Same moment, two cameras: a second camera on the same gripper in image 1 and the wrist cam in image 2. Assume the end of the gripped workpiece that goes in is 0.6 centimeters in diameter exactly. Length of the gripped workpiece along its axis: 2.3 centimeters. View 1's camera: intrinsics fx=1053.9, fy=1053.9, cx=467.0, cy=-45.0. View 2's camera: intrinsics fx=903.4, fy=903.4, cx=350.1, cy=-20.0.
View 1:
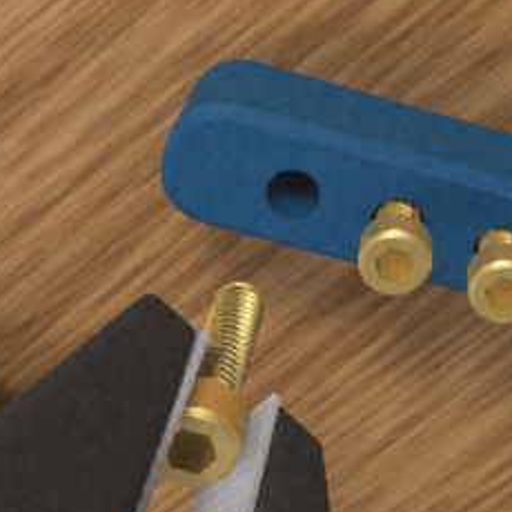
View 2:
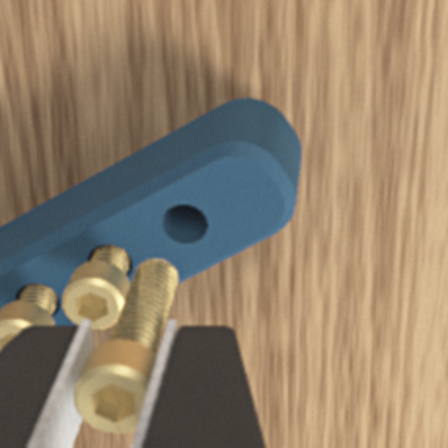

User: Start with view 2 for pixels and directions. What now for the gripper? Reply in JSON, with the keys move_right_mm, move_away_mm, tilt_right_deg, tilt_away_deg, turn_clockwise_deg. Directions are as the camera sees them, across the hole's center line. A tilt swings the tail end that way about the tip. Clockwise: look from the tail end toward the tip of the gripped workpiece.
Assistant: {"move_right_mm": 1.5, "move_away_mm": 4.7, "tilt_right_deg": 0, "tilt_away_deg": 2, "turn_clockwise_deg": 0}
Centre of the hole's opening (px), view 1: (292, 194)
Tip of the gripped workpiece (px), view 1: (240, 302)
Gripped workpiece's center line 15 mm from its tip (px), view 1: (210, 392)
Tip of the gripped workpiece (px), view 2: (156, 276)
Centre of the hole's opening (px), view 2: (184, 224)
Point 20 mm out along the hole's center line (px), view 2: (157, 309)
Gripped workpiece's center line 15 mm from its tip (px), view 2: (131, 352)
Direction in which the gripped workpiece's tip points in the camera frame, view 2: [0.00, -0.29, 0.96]
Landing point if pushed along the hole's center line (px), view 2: (183, 196)
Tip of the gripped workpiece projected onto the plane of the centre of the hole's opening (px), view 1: (265, 216)

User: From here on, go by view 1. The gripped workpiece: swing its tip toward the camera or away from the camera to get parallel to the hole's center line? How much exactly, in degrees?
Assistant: 1 deg away

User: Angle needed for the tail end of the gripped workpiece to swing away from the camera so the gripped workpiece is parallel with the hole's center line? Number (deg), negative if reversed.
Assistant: -1
